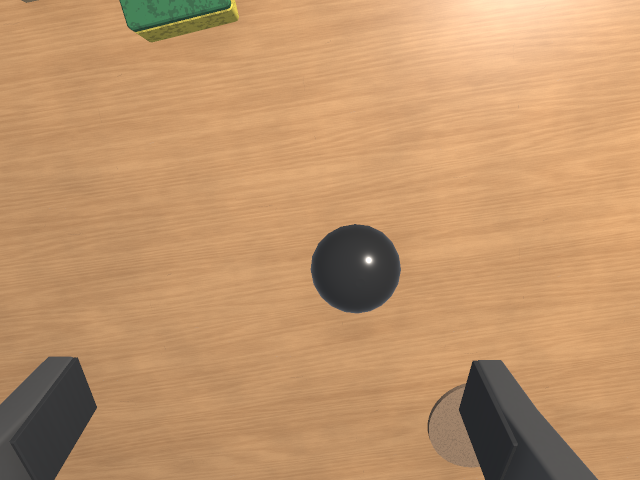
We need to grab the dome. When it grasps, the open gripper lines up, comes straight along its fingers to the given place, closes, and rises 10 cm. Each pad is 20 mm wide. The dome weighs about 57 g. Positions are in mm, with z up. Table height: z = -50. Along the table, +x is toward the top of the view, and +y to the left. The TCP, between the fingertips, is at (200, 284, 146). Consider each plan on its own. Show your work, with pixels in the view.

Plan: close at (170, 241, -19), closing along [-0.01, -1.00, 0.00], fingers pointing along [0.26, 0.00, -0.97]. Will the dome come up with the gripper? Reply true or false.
Open fingertips: (287, 284) and (433, 286)
Their height above the table: 31 mm
Way in: clear.
The fingers overlap it by 5 mm from their tips.
They meet a corner or a slope.
That's too steep for friction to hold.
Answer: false

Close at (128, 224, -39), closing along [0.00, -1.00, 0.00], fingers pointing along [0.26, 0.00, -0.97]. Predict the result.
Open fingertips: (310, 326) and (443, 325)
Their height above the table: 11 mm
Way in: clear.
Between the pads: nothing. They close 3 mm to the side of it.
Answer: The fingers miss it, and close on air.
